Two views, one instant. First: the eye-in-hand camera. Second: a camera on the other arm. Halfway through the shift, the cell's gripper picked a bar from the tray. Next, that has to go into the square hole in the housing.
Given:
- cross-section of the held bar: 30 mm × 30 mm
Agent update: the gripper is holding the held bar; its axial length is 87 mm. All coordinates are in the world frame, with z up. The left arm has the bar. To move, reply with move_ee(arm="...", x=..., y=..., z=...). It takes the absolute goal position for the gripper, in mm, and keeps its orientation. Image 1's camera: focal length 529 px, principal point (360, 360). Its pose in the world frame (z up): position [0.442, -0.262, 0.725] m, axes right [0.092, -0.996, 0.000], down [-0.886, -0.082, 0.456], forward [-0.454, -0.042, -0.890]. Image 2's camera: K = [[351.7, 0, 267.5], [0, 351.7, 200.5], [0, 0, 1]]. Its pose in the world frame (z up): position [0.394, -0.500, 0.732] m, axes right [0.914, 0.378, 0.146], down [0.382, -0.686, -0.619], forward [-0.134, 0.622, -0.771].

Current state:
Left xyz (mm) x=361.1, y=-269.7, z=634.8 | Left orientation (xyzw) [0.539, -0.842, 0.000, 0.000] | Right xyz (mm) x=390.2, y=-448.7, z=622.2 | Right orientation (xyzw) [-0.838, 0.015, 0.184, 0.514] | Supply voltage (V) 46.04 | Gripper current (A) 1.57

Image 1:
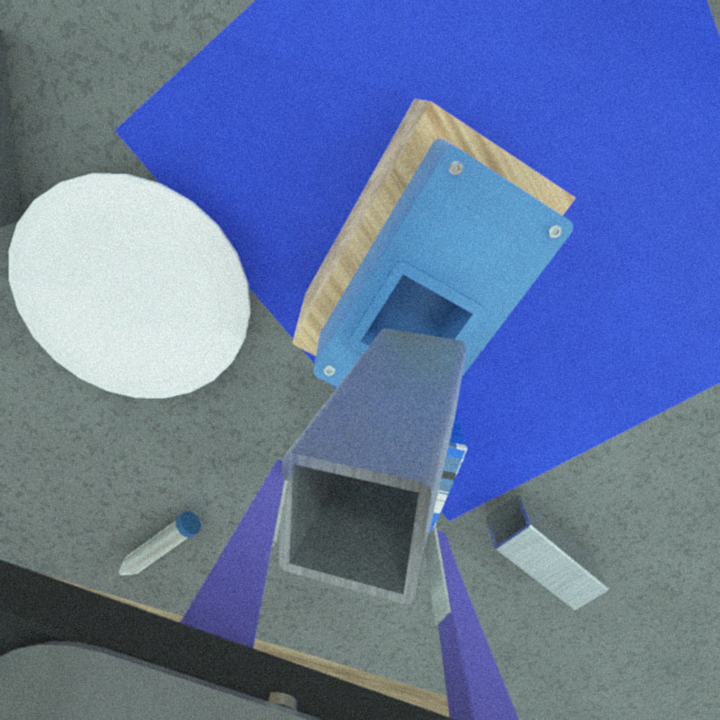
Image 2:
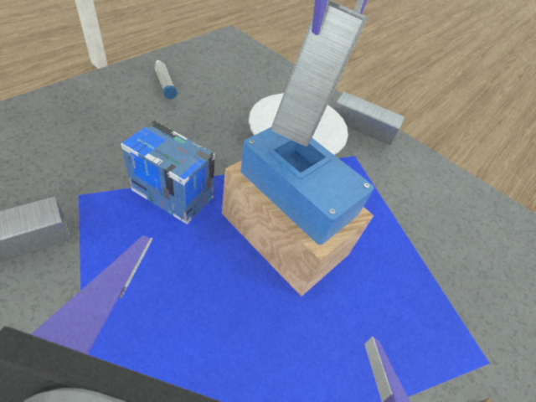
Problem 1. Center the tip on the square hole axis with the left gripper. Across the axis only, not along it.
move_ee(arm="left", x=370.9, y=-269.4, z=634.8)
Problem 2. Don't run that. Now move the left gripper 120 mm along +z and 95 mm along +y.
move_ee(arm="left", x=361.1, y=-174.7, z=754.8)
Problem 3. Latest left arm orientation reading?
[0.539, -0.842, 0.000, 0.000]
